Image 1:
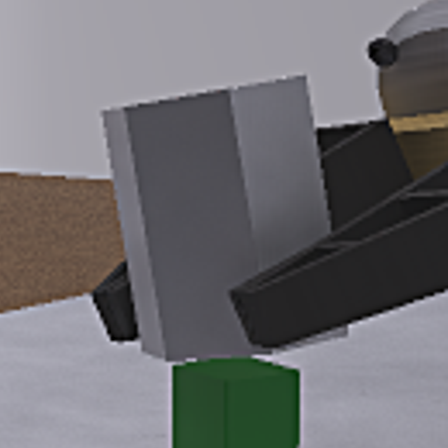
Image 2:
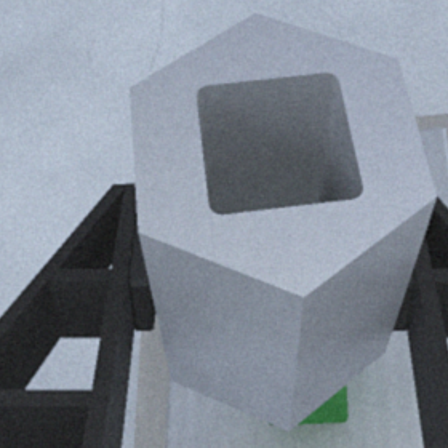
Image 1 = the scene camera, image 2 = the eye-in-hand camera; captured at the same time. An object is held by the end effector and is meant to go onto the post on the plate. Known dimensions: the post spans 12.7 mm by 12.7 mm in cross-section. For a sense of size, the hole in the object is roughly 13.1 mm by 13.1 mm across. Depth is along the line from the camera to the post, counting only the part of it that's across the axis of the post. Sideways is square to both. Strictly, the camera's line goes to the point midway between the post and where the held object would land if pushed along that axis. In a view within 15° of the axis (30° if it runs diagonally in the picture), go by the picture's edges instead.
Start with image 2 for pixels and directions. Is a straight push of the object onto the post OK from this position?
No. Tilt the object's top 10° left, pivoting on its lower end. Roll it 7° clockwise, as seen from its top. Move the object 2 mm away from the camera. Then slide it straight on.
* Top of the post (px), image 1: (235, 367)
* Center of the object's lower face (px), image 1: (241, 344)
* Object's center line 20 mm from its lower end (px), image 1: (220, 215)
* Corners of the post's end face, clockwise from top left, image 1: (169, 364), (242, 354), (303, 371), (227, 381)
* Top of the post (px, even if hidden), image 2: (270, 304)
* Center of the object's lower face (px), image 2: (270, 307)
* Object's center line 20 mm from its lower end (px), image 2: (273, 234)
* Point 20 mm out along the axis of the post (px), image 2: (243, 245)
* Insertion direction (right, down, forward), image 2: [0.16, 0.54, 0.82]
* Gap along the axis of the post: 3 mm
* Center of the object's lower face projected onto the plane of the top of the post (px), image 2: (274, 316)
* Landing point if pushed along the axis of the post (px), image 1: (241, 366)
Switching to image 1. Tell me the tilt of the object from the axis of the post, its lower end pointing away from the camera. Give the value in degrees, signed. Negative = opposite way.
-5
